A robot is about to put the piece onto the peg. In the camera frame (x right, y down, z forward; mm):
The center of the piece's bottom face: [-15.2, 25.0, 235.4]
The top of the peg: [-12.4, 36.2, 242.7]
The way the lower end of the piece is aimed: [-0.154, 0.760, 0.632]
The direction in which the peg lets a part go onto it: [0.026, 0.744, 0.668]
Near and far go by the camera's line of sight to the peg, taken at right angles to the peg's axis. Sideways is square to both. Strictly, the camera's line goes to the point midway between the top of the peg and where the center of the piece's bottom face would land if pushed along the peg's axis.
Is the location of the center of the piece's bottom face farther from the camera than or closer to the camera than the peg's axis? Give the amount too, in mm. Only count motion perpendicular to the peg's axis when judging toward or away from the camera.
farther, 2.3 mm
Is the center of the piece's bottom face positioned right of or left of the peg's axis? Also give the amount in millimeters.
left, 2.2 mm
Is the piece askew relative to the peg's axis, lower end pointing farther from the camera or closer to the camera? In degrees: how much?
closer, 1°
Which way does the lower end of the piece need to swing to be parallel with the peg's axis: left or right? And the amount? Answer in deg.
right, 11°
